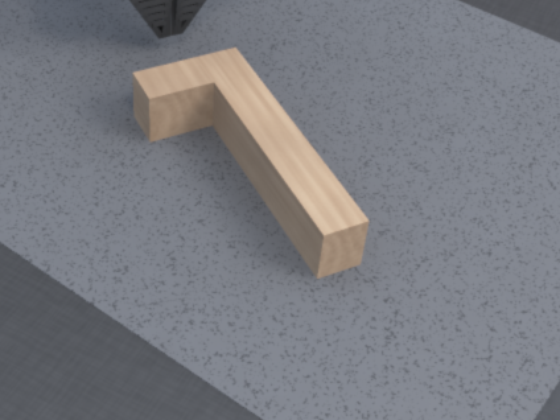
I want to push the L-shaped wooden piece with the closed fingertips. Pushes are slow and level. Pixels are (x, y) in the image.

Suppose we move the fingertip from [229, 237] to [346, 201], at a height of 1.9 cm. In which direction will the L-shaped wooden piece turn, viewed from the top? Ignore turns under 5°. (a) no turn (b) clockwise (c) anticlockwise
c
